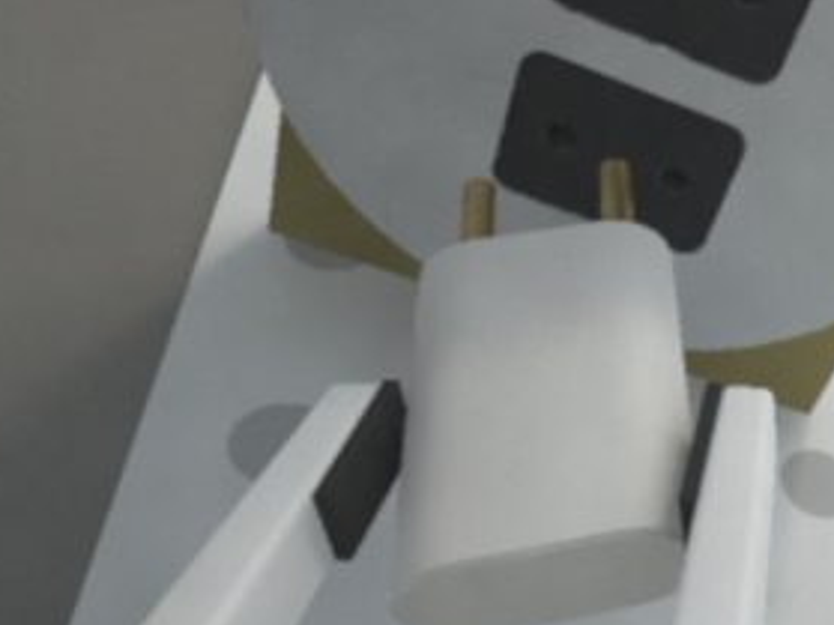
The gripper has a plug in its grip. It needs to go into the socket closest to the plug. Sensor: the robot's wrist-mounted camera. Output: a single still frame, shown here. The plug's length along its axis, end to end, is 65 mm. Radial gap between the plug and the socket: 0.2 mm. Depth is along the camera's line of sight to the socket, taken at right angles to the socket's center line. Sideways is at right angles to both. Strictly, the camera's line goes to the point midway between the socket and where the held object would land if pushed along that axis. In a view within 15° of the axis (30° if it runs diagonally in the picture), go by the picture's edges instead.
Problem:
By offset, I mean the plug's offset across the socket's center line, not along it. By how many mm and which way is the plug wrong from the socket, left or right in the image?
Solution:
7.9 mm left
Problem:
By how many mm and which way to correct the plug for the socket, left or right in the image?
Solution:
7.9 mm right
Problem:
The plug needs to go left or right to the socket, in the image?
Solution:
Right
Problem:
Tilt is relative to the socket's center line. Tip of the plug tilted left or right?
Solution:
Left
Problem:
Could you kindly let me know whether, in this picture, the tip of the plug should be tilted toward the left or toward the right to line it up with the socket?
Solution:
The tip should be tilted toward the right.
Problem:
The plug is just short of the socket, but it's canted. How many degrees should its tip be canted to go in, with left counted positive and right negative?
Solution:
-18°
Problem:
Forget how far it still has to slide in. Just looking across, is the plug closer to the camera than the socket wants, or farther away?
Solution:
closer
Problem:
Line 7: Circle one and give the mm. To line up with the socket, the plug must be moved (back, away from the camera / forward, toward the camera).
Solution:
Back, away from the camera, 3.1 mm
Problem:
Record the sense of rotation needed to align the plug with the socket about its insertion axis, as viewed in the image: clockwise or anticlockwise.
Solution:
clockwise
